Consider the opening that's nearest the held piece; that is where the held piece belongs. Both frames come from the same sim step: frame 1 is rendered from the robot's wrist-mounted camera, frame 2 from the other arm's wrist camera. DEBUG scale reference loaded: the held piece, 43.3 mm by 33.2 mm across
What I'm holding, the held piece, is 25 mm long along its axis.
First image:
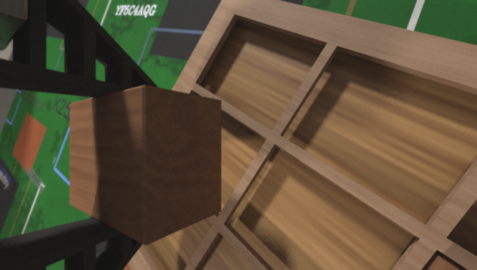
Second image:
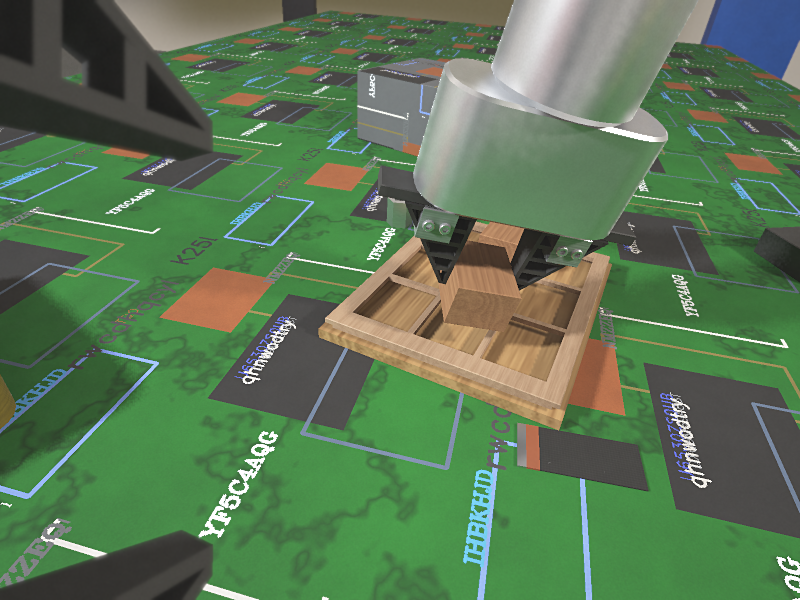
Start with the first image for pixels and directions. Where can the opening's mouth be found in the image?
(203, 146)
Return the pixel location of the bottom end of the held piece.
(176, 152)
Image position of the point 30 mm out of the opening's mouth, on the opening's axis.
(141, 133)
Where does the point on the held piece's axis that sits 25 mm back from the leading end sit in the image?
(98, 158)
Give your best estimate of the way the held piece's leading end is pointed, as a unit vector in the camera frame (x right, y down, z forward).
[0.58, 0.00, 0.81]
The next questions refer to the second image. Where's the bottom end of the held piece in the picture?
(468, 300)
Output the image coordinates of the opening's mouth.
(457, 322)
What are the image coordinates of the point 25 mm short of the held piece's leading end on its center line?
(484, 265)
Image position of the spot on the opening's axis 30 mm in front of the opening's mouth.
(464, 278)
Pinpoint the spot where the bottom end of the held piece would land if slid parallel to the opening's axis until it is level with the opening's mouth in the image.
(464, 322)
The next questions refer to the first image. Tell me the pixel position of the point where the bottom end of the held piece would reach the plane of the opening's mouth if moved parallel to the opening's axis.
(202, 156)
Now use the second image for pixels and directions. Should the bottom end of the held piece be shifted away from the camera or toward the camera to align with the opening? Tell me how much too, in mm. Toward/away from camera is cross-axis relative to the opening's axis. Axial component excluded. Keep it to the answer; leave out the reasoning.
toward, 1.3 mm
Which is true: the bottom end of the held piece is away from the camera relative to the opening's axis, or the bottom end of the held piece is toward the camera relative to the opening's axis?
away
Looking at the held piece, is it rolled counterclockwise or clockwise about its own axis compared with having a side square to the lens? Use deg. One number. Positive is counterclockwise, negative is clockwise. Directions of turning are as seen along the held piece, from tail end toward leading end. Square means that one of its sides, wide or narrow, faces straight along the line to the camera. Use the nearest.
23
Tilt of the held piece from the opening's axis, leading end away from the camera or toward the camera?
away
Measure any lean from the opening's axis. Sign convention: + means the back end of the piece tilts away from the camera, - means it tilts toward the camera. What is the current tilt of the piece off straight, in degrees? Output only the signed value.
-4
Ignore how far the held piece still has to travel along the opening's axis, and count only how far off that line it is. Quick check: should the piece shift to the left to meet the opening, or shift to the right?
It should shift to the left.
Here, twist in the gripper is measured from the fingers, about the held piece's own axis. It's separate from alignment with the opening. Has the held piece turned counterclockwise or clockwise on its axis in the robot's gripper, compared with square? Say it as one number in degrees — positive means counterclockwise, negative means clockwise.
0
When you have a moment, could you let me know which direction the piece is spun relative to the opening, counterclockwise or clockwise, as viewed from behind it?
Counterclockwise
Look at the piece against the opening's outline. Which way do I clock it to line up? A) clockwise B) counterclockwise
A
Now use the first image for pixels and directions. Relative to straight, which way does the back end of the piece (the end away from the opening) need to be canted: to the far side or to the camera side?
Camera side
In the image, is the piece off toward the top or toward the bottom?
Bottom
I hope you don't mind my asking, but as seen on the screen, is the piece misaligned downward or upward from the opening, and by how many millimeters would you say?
Downward, 4.0 mm
